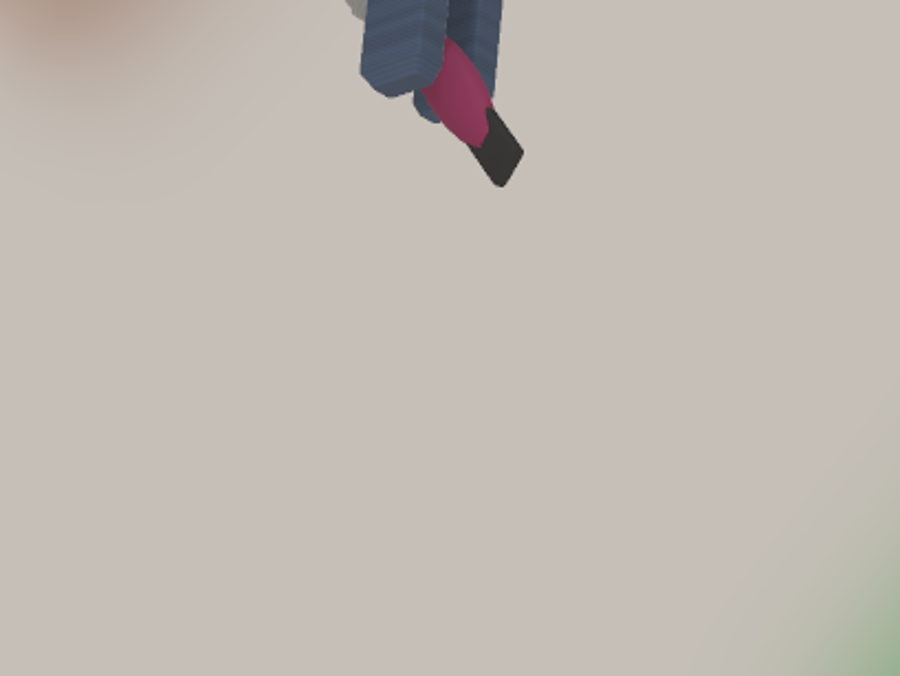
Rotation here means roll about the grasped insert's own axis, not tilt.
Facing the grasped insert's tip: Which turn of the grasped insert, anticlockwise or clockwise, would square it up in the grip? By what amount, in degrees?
12.7° clockwise
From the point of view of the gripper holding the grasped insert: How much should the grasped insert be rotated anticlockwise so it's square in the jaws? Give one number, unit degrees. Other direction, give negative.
12.7
